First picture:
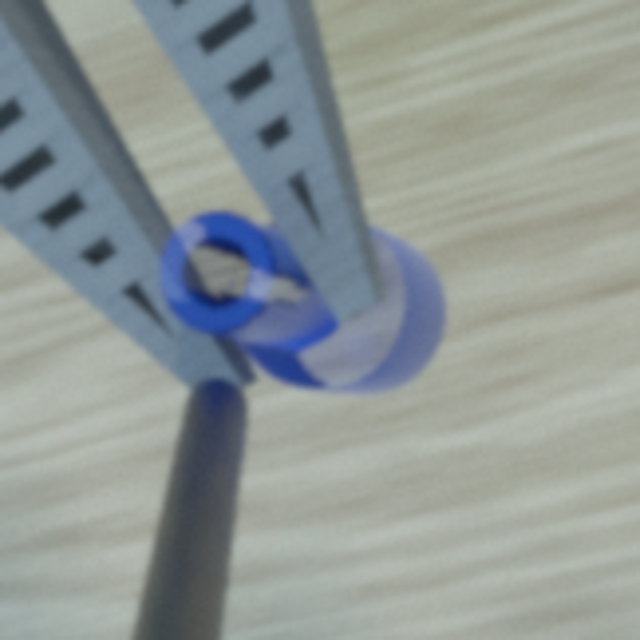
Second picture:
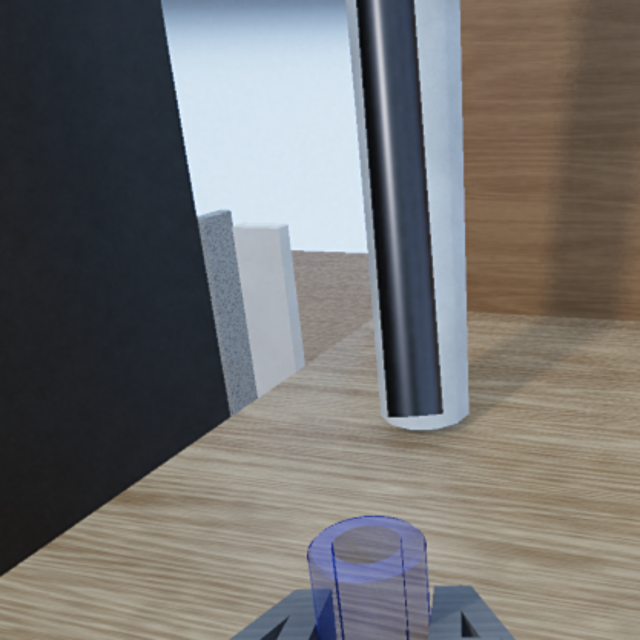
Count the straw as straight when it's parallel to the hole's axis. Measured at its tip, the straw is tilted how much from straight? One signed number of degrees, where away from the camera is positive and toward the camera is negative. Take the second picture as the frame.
-21°
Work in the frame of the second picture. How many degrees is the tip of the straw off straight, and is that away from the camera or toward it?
21°, toward the camera
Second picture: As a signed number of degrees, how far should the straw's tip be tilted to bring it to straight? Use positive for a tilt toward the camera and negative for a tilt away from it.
-21°
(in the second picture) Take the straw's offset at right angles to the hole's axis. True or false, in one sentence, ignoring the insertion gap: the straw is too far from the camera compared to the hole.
True, it is too far from the camera.
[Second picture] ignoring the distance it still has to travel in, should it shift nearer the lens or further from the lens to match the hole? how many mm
nearer the lens, 11.5 mm
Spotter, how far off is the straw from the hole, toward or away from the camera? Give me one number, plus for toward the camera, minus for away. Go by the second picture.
-11.5 mm
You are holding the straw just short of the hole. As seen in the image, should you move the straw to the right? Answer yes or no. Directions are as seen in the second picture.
No
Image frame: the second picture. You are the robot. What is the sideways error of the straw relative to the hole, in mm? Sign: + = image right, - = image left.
+5.9 mm
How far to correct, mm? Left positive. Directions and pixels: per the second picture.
5.9 mm
